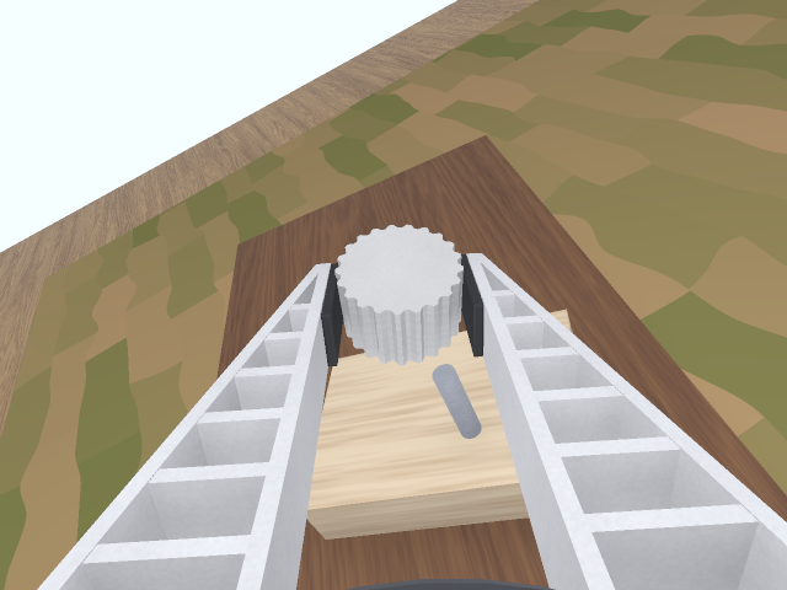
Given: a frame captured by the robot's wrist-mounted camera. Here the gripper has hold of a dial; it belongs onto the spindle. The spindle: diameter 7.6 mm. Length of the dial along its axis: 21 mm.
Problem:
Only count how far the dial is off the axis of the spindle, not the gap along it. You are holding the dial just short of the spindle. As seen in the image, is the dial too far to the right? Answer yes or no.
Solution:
No
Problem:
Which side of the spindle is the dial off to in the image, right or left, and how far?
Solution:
Left, 3.6 mm
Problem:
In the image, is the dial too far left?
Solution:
Yes
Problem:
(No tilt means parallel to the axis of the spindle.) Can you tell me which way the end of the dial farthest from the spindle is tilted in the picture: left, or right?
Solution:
Right
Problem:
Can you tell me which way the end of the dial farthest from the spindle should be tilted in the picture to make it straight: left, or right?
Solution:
Left
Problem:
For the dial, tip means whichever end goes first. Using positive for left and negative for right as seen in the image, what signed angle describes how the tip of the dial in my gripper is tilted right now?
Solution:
15°
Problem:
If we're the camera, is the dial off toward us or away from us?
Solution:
away from us
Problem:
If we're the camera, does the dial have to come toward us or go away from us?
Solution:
toward us
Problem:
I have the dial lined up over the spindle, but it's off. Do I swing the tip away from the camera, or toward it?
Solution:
Toward the camera.
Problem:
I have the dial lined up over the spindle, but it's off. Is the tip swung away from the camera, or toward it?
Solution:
Away from the camera.
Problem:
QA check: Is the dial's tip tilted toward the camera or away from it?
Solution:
The tip is tilted 14° away from the camera.
